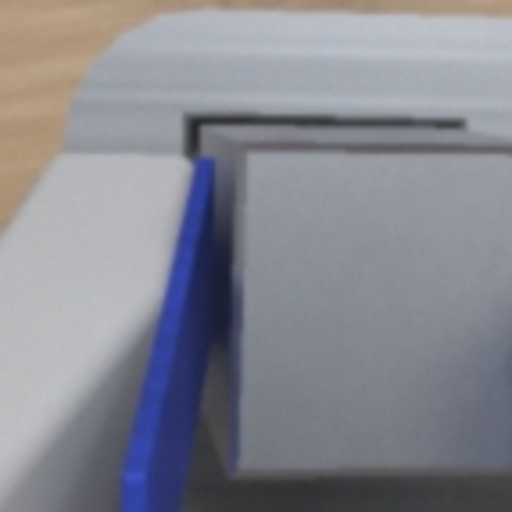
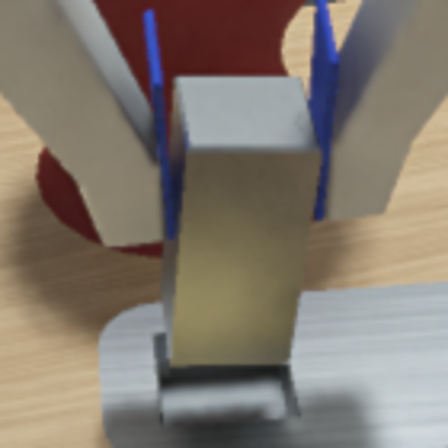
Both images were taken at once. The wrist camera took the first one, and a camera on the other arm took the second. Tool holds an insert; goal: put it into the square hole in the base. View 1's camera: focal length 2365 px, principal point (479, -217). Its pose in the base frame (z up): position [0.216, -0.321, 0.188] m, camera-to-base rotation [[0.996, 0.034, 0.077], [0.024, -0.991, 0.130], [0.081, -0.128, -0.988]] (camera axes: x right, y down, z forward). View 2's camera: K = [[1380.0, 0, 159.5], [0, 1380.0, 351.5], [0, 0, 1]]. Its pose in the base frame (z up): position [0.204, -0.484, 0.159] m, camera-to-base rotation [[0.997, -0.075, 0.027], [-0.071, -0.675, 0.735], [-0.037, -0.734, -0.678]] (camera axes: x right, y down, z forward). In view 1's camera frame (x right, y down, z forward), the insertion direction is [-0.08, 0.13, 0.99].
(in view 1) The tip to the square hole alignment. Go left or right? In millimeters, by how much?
0.0 mm

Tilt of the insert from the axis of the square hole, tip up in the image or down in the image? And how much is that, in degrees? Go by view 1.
1 deg up

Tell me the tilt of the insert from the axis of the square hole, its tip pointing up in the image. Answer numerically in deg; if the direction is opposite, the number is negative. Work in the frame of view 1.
1

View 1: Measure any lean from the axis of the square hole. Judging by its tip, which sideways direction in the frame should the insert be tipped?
Right

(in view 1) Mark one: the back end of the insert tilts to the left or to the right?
right

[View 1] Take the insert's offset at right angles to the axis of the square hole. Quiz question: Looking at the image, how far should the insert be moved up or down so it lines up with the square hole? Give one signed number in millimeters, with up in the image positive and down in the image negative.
-0.9 mm
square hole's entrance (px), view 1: (321, 259)
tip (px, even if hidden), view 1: (323, 254)
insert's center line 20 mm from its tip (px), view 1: (357, 279)
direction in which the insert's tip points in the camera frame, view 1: [-0.17, 0.12, 0.98]
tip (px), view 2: (222, 327)
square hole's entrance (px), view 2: (223, 373)
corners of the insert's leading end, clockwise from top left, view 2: (163, 292), (269, 291), (284, 364), (172, 365)
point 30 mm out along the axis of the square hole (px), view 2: (222, 215)
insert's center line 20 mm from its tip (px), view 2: (234, 219)
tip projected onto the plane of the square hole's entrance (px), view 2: (223, 369)
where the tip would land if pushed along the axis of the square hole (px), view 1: (321, 245)
